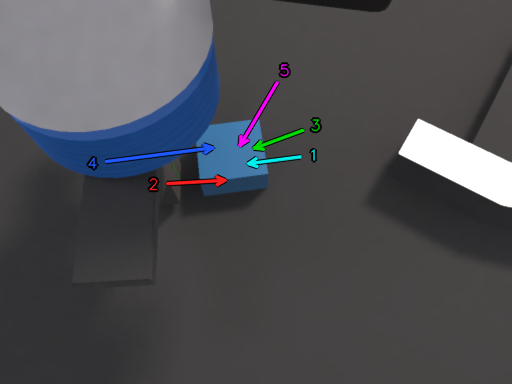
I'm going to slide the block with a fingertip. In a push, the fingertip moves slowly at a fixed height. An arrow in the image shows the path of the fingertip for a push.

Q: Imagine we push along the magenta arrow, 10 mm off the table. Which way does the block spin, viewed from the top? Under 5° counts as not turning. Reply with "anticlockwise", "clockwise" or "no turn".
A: clockwise

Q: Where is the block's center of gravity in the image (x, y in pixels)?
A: [231, 157]
